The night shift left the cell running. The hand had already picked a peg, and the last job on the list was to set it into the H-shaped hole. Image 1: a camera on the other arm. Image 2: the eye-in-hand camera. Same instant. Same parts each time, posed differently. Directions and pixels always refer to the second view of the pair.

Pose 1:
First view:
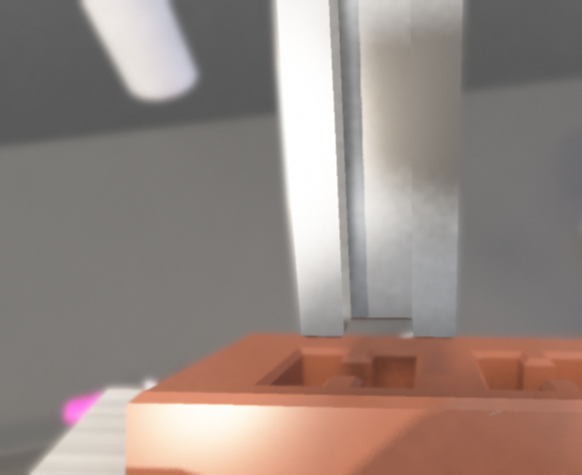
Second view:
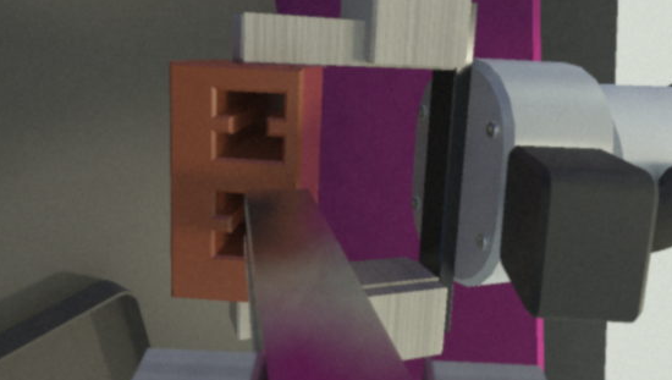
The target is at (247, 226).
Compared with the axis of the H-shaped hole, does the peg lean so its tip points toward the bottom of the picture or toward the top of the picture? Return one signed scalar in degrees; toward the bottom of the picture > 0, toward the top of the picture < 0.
-1

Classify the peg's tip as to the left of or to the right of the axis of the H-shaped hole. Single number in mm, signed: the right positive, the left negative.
10

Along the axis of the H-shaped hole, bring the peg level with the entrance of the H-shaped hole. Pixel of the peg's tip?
(282, 208)

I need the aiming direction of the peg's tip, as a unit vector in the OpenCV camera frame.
[-0.22, -0.19, 0.96]

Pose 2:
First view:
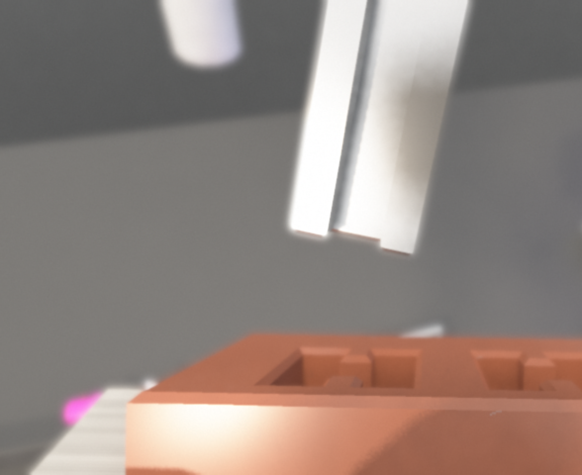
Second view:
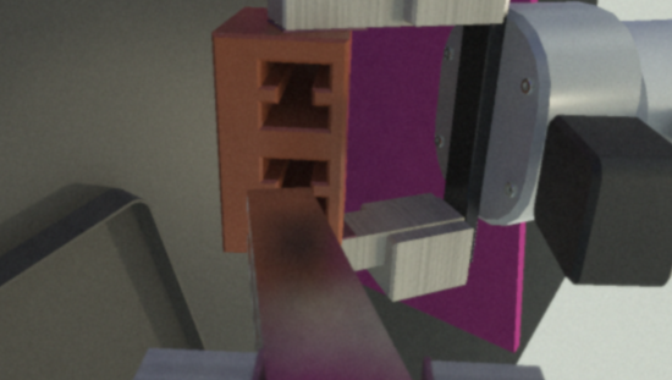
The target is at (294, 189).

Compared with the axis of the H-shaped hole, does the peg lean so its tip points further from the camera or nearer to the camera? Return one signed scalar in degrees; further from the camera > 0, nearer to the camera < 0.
14

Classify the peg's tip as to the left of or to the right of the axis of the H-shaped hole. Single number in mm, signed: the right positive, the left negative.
-2

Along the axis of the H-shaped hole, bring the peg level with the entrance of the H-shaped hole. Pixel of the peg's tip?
(287, 186)

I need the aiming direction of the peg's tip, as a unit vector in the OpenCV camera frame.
[-0.21, -0.20, 0.96]

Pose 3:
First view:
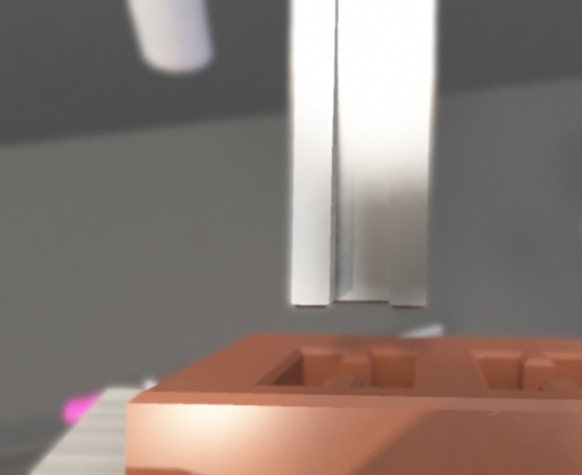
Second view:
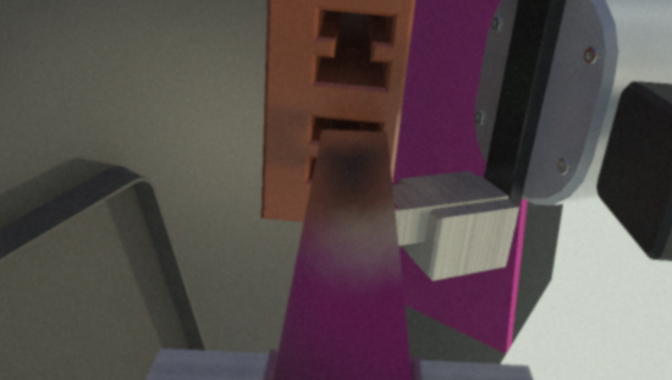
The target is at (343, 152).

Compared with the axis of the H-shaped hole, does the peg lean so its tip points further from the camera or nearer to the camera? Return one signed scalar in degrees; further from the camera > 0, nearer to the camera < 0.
0

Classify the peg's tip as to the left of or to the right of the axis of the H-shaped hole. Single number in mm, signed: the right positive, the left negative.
3

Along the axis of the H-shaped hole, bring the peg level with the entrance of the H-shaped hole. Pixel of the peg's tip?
(354, 146)

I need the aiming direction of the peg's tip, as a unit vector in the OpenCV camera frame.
[0.02, -0.39, 0.92]

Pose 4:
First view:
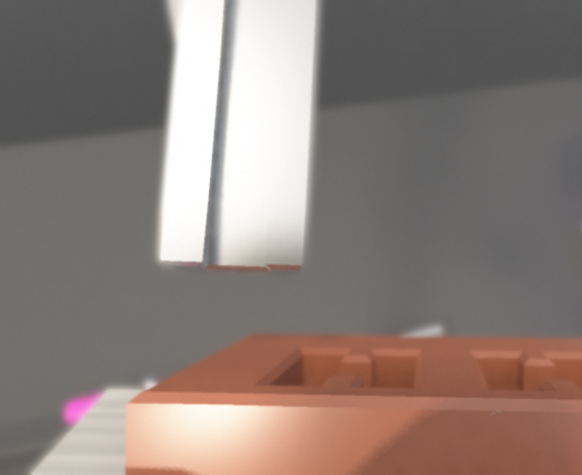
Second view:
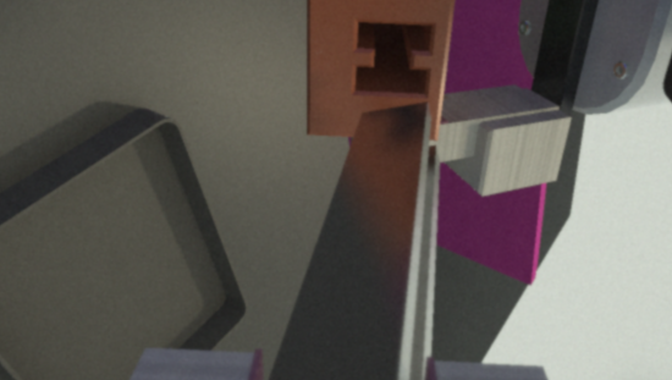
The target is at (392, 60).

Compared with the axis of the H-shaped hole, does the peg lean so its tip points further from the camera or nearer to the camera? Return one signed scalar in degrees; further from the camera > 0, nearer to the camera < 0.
1

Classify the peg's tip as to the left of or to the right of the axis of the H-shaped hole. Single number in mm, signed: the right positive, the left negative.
0

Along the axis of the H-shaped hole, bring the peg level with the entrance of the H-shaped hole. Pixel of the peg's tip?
(398, 114)

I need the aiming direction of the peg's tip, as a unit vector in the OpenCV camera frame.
[0.15, -0.46, 0.87]

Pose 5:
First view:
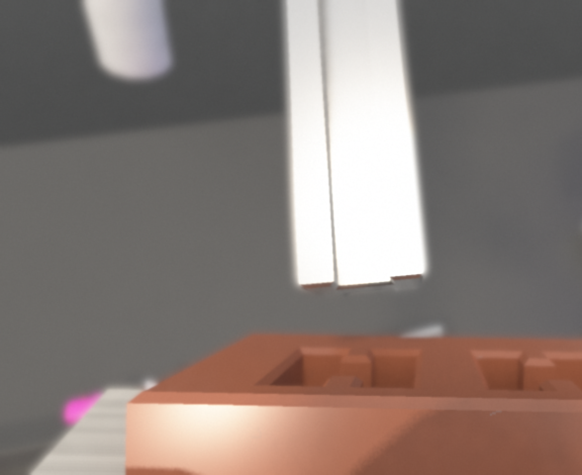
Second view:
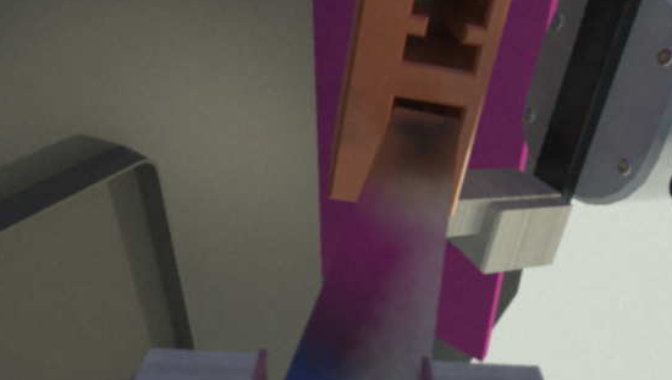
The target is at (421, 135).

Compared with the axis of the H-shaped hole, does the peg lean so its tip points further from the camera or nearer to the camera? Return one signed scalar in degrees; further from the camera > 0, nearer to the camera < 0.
0

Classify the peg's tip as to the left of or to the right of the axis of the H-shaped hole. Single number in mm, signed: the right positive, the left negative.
0

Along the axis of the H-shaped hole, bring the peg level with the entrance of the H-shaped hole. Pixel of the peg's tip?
(417, 127)

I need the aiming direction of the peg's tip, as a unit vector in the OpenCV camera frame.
[0.21, -0.44, 0.87]
